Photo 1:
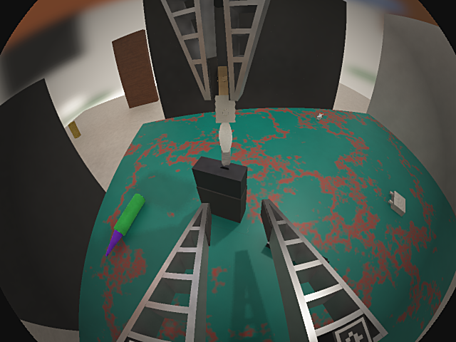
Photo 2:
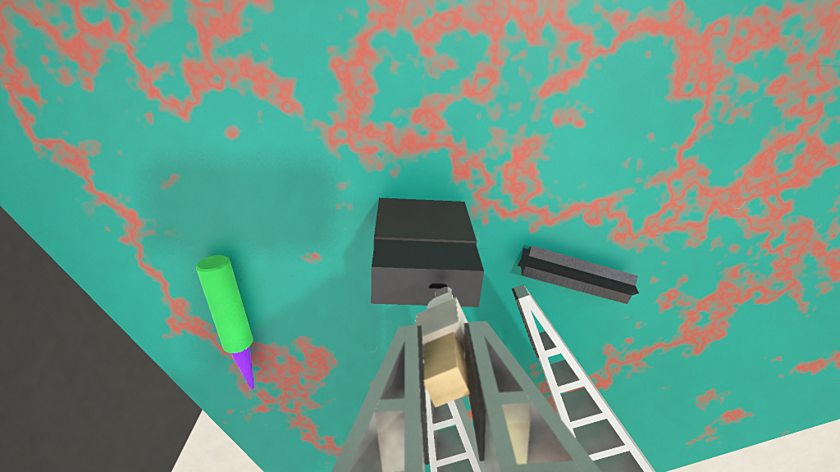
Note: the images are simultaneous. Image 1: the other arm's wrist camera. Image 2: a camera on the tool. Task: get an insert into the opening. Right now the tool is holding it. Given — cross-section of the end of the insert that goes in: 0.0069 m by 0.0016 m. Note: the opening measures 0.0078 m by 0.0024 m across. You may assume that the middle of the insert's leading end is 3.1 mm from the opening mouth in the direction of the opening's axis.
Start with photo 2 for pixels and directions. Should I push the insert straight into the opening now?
Not yet. Swing the insert's tail end 17 degrees away from the viewer, pivoting on its tip. Roll it 28 degrees clockwise, as seen from its tail end. Shift the insert 0.0012 m to the left. Then slide it straight in.
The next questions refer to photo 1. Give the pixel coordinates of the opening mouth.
(224, 168)
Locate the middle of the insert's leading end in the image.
(226, 165)
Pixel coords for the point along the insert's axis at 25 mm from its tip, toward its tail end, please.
(225, 134)
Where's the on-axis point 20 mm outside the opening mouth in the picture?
(223, 148)
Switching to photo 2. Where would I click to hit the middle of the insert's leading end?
(442, 289)
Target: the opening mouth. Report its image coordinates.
(438, 286)
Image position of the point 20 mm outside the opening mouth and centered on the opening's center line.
(442, 317)
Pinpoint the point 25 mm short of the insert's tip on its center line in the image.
(443, 311)
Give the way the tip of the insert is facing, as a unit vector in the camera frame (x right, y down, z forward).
[0.04, -0.18, 0.98]
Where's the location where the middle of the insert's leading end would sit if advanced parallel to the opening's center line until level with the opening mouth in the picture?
(441, 285)
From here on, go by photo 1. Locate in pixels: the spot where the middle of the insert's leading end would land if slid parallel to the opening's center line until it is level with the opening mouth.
(226, 167)
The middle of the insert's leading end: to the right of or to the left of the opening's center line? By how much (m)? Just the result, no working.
0.0013 m right
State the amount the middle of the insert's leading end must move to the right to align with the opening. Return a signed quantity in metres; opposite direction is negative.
-0.0013
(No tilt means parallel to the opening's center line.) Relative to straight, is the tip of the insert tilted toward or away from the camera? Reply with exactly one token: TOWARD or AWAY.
TOWARD
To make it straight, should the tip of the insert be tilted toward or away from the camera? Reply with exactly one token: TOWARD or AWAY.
AWAY
